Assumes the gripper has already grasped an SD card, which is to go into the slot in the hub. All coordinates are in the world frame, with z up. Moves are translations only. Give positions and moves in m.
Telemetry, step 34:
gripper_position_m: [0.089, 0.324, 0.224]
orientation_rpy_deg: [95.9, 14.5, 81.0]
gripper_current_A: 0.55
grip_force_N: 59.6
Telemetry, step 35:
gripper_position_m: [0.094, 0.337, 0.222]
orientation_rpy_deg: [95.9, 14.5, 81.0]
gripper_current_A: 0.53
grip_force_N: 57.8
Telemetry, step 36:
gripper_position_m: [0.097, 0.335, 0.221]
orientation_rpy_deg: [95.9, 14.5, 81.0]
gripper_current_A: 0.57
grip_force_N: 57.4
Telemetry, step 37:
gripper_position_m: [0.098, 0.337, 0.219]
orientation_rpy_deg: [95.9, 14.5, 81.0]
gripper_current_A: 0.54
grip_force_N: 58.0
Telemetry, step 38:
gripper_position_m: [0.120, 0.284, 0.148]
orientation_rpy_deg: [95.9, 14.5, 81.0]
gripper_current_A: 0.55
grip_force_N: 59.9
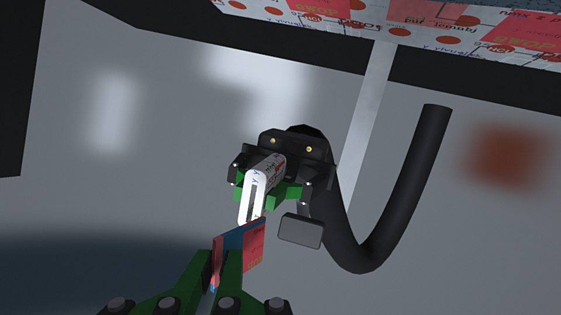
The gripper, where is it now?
[0.120, 0.284, 0.148]
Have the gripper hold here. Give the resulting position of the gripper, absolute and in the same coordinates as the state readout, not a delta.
[0.120, 0.284, 0.148]
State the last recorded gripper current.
0.55 A
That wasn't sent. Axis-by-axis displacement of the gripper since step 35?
[0.026, -0.053, -0.074]
